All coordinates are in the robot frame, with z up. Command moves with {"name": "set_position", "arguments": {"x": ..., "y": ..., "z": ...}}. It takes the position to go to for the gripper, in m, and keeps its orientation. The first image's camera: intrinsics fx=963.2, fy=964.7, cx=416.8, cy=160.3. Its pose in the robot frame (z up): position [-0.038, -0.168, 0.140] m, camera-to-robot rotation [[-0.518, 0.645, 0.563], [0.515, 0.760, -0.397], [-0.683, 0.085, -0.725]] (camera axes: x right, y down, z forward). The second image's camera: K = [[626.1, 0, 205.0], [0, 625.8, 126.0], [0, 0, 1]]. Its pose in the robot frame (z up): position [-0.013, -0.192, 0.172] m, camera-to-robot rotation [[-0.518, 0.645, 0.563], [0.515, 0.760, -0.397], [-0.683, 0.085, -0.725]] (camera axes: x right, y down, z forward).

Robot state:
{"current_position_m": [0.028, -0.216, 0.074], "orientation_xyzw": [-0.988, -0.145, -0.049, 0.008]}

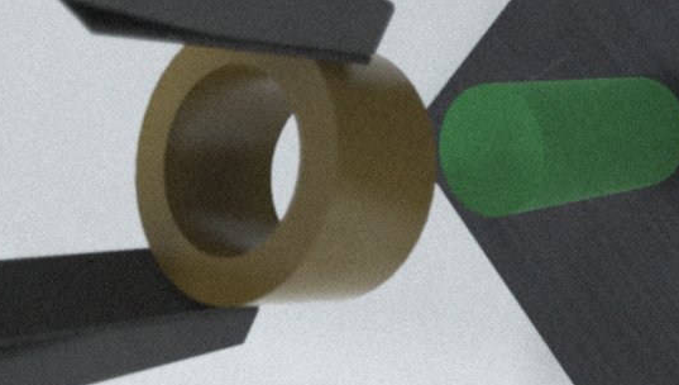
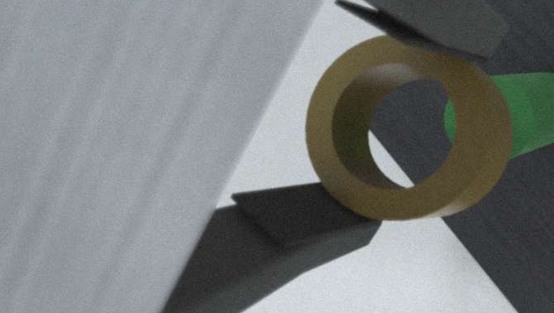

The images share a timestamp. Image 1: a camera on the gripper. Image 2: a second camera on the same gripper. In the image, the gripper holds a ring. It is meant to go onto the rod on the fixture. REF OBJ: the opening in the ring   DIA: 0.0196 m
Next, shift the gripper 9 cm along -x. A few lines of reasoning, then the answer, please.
Now at [0.028, -0.216, 0.074]
Move by [-0.090, 0.000, 0.000]
x: 0.028 - 0.090 = -0.062
y: -0.216 + 0.000 = -0.216
z: 0.074 + 0.000 = 0.074
Final answer: {"name": "set_position", "arguments": {"x": -0.062, "y": -0.216, "z": 0.074}}

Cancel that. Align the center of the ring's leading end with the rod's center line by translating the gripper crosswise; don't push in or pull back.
{"name": "set_position", "arguments": {"x": 0.026, "y": -0.215, "z": 0.074}}
